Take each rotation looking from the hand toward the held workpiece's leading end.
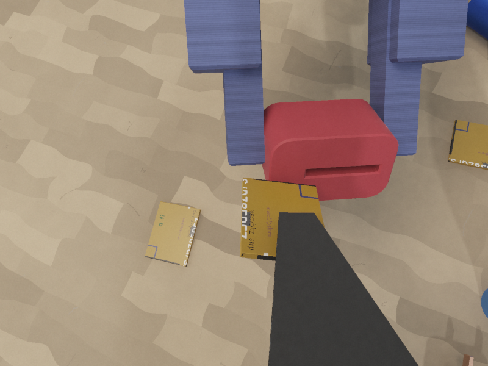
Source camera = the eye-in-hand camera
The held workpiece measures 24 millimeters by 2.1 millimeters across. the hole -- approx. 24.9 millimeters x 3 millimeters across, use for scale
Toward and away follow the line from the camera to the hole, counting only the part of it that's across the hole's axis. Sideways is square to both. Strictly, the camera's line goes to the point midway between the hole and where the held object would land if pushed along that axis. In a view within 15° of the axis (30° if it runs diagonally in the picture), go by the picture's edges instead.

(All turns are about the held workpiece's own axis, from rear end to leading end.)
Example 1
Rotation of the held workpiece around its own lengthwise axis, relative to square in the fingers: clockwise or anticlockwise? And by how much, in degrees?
8 deg clockwise
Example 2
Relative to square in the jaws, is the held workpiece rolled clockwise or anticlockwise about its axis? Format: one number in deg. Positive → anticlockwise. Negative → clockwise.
-8
